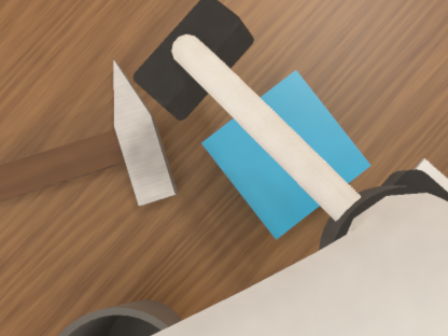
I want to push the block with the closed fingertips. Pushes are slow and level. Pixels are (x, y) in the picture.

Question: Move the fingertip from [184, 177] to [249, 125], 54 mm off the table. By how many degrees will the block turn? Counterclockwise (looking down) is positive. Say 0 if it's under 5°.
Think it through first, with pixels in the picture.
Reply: In the picture, it goes mostly right.
The center of mass is at [283, 156].
The push's line passes above the center of mass.
Pushing right, above the center of mass, turns it clockwise.
Answer: -26
